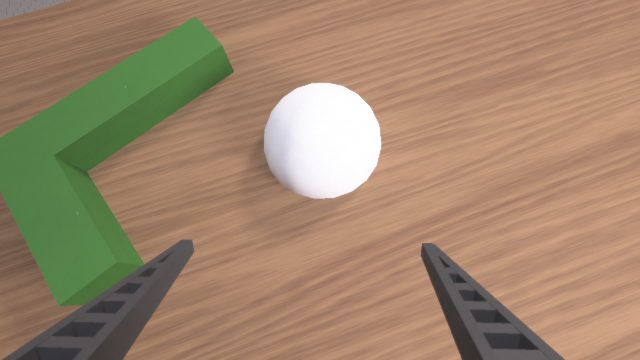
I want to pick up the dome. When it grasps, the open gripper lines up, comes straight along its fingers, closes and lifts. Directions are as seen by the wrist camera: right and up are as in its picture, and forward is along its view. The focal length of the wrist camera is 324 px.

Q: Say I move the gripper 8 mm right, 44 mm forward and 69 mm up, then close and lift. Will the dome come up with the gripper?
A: No.

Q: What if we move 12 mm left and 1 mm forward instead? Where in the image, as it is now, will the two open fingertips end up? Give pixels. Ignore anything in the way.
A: (161, 245) and (387, 248)

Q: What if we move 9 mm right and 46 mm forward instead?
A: (247, 227) and (410, 229)

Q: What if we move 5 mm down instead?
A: (193, 259) and (421, 263)

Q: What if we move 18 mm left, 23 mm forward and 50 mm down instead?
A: (171, 349) and (360, 355)

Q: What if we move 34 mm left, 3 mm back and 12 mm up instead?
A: (92, 214) and (323, 216)
